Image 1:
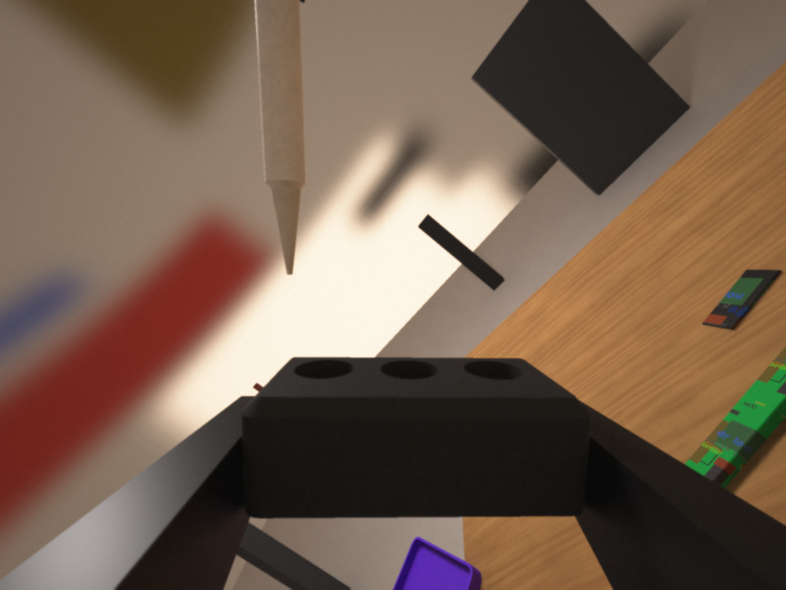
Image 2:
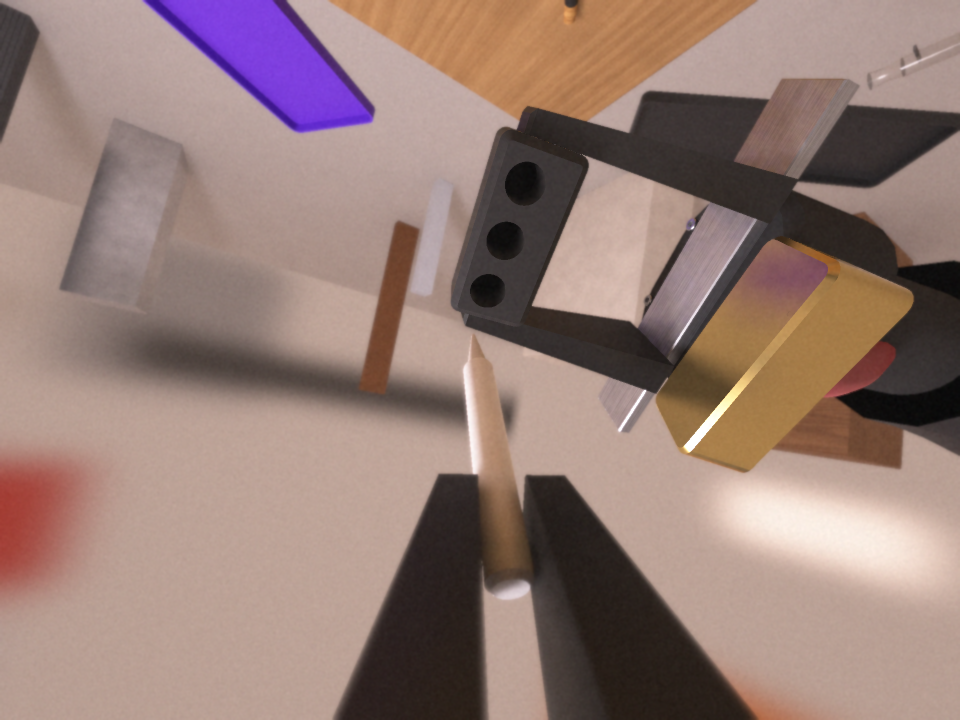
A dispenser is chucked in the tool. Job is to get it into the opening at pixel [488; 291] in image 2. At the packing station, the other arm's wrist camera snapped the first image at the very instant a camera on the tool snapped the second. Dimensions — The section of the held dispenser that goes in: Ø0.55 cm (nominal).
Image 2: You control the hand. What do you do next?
Tilt the dispenser's tail end 2° left, pivoting on its leading end. Move the dispenser 5.7 mm right and 5.3 mm to the near side. Then push it straight in.
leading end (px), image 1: [289, 274]
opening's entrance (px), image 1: [324, 368]
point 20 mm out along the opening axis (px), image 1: [323, 263]
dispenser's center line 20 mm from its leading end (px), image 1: [285, 166]
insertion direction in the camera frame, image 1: [-0.01, 0.99, 0.10]
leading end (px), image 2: [473, 335]
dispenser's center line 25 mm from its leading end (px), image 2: [481, 389]
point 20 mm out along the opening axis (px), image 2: [492, 320]
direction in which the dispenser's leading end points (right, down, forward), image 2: [-0.09, -0.55, 0.83]
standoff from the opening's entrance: 17.7 mm
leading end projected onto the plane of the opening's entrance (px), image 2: [471, 308]
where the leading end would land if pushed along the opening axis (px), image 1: [291, 363]
